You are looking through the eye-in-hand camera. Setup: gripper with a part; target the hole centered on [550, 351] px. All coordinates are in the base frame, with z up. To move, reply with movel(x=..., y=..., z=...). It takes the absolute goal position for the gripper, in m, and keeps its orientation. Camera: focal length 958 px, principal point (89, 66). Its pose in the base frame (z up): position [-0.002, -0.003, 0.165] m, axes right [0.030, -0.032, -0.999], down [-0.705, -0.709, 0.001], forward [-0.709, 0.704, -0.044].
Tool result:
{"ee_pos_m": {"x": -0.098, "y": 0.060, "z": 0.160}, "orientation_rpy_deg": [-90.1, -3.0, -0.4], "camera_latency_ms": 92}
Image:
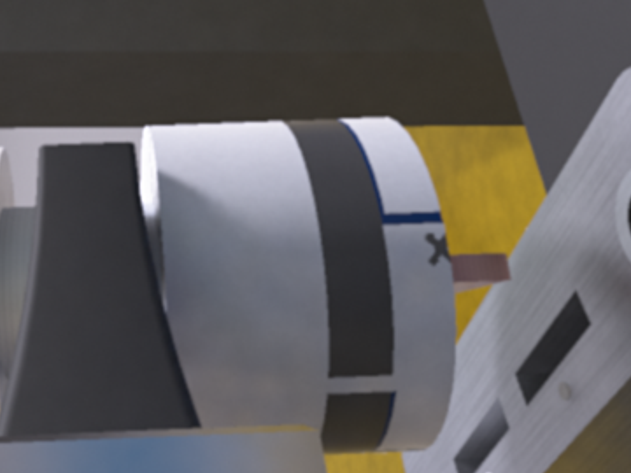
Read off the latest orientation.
[-90.1, -3.0, -0.4]

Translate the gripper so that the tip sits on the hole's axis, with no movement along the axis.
movel(x=-0.105, y=0.054, z=0.160)
